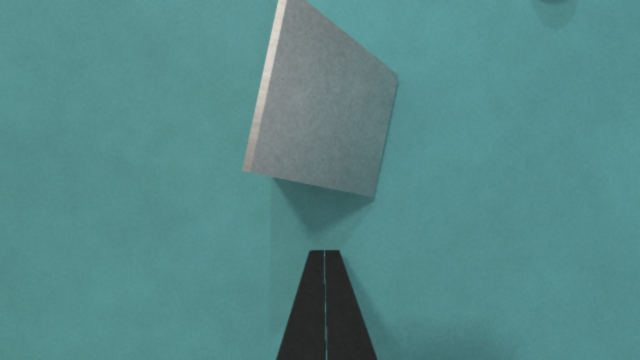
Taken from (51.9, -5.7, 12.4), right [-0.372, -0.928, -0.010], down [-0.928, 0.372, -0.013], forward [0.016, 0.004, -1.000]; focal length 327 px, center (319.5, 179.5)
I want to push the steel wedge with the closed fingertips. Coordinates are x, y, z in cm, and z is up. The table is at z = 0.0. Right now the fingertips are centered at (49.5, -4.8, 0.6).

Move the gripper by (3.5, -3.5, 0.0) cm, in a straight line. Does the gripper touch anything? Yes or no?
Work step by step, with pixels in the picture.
Path of the gripper's tip: (324, 256) to (377, 128)
Height above the table: 0.6 cm to 0.6 cm
After 2.2 cm, a finger hits the steel wedge at (362, 193).
Answer: Yes
